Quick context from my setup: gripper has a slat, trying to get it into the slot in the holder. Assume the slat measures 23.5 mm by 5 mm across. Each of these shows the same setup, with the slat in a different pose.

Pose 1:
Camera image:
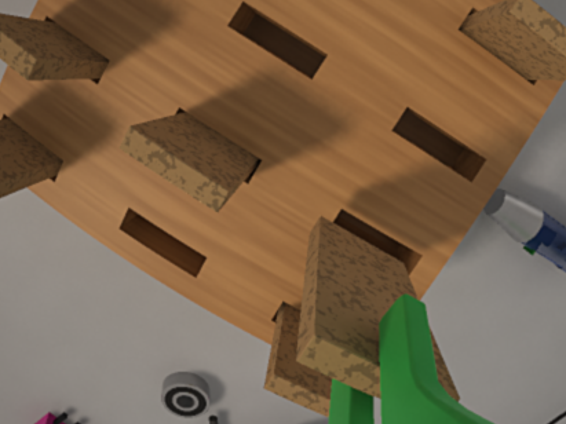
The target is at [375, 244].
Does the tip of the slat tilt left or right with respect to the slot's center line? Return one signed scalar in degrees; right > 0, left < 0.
0
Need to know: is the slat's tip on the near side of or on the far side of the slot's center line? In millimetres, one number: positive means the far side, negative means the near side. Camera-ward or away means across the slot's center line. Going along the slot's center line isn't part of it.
-4.2
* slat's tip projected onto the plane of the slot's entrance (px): [354, 233]

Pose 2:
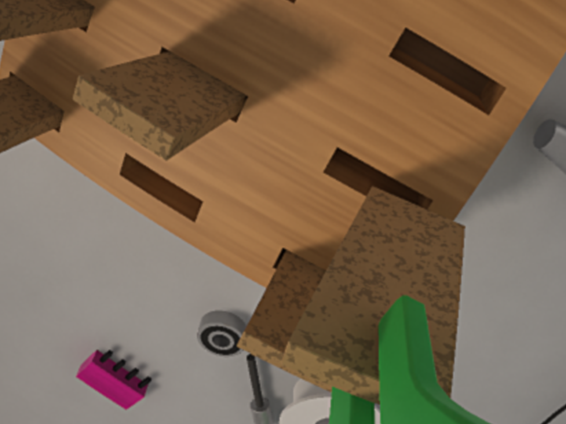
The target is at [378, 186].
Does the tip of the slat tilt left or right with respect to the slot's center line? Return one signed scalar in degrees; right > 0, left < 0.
6
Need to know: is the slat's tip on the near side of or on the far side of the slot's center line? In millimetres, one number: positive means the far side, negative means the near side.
4.7
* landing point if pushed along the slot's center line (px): [415, 210]

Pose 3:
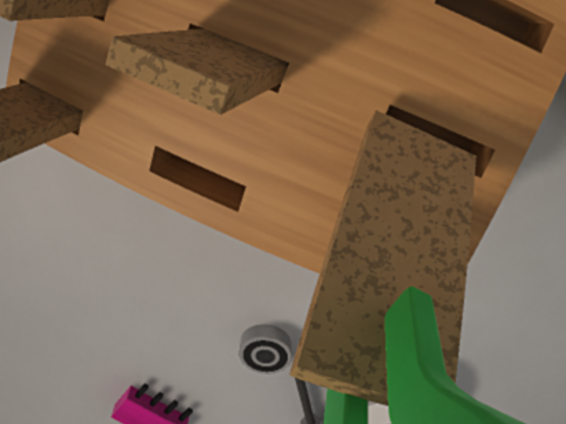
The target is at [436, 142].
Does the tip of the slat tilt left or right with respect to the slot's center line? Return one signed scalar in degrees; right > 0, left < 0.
9
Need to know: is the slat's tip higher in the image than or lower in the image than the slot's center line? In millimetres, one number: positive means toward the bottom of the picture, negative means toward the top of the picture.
-1.6
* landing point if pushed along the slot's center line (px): [421, 135]

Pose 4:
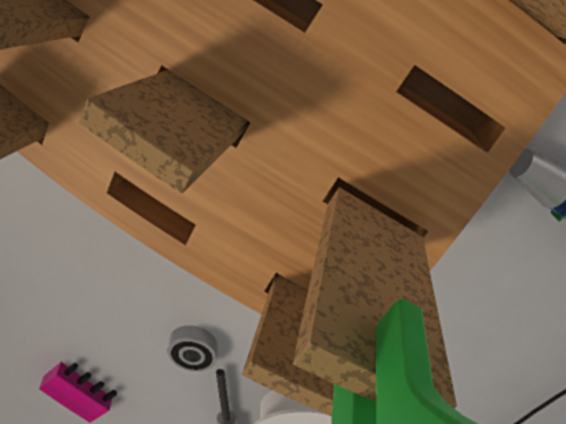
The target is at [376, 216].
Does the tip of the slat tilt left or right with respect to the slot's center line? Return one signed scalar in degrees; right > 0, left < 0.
0
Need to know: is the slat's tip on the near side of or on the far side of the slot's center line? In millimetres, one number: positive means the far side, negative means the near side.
0.0
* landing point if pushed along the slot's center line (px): [376, 216]

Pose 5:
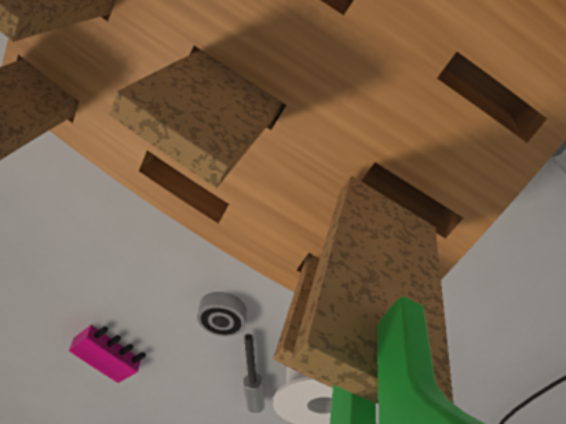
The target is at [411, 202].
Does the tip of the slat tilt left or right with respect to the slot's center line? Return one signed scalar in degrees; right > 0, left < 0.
-1
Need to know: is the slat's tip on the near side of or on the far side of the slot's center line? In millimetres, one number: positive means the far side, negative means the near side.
0.7
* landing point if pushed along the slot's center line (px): [388, 203]

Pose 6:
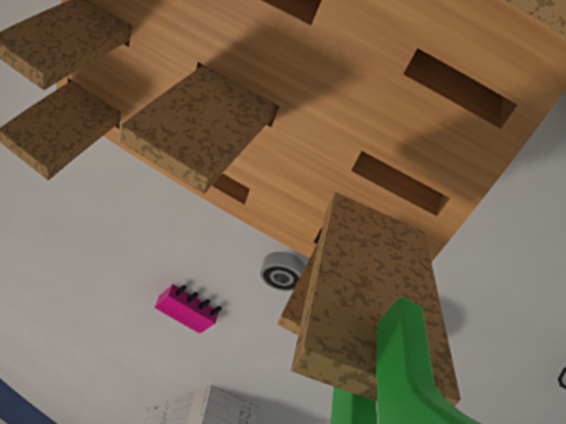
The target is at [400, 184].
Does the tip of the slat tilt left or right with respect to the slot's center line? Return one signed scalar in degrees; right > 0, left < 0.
-9
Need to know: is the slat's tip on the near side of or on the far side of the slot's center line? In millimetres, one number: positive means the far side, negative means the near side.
1.5
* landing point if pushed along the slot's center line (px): [390, 185]

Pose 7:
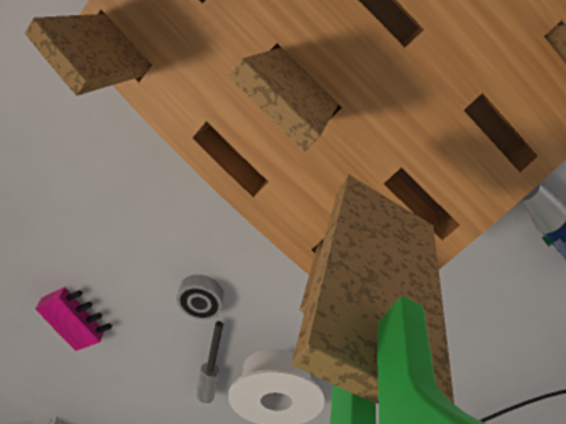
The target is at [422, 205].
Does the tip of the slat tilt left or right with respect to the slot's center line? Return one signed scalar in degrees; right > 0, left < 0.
2
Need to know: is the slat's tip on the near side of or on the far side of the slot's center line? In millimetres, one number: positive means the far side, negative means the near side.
-11.6
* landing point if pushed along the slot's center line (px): [386, 171]

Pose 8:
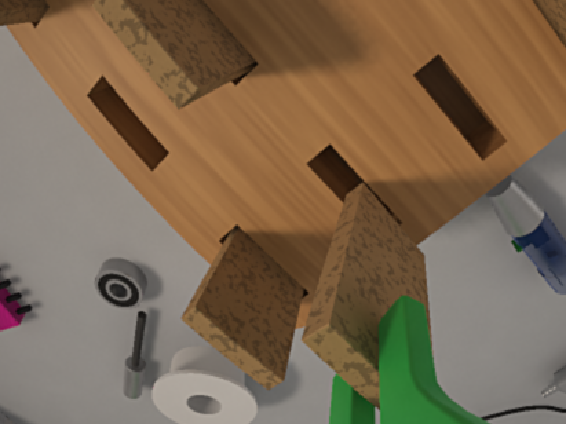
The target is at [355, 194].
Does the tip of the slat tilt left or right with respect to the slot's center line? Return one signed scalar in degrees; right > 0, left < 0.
3
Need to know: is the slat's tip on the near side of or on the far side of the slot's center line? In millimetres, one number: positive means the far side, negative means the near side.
7.5
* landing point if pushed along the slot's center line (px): [386, 223]
